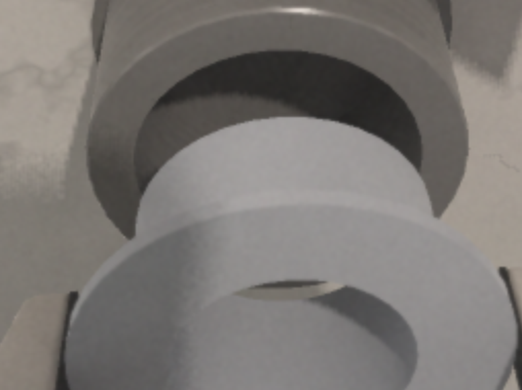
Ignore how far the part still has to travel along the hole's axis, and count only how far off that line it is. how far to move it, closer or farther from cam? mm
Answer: closer, 2.8 mm

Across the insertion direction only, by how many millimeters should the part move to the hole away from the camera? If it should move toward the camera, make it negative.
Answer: -2.8 mm
